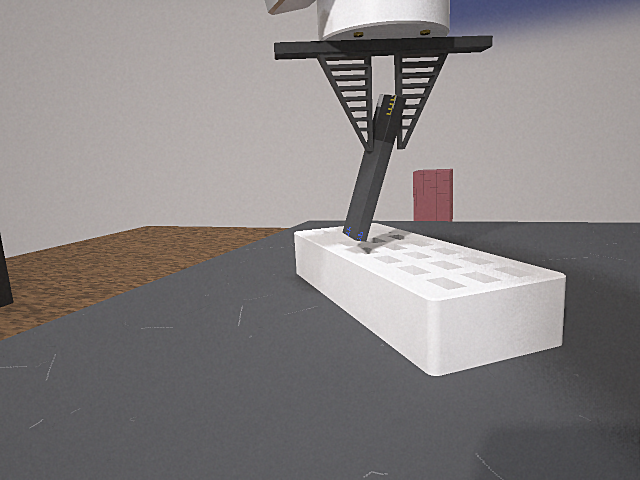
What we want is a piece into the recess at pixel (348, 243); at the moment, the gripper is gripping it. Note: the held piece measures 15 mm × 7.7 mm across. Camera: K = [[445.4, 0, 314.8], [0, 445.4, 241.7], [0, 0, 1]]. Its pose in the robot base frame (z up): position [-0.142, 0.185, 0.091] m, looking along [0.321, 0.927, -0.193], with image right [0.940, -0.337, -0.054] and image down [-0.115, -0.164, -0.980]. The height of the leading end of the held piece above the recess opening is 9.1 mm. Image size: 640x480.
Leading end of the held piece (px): (354, 237)
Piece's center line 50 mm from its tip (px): (377, 153)
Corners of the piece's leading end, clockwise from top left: (342, 232), (352, 234), (366, 241), (355, 240)
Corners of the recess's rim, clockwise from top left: (337, 242), (350, 240), (361, 244), (347, 246)
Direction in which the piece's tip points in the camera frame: [-0.24, 0.94, 0.23]
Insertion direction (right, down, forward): [0.05, 0.98, 0.19]
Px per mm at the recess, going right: 1.5
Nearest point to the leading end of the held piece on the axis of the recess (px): (348, 229)
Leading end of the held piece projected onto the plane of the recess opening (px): (354, 252)
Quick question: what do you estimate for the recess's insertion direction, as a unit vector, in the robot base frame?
[0.00, 0.00, -1.00]
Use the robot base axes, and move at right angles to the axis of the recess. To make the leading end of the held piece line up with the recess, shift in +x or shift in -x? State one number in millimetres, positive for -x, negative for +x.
-8
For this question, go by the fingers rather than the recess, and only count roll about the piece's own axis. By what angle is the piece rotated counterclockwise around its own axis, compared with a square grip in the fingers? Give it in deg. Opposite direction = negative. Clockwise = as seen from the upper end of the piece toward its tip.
22
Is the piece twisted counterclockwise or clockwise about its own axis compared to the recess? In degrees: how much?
Counterclockwise, 8 deg
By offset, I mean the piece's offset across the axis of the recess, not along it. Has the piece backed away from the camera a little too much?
No
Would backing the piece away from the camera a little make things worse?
No
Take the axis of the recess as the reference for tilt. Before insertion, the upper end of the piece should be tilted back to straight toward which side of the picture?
Left
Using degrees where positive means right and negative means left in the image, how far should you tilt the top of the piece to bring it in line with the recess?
-17°
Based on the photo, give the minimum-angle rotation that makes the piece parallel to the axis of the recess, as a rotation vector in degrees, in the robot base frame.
[-8, -15, 0]
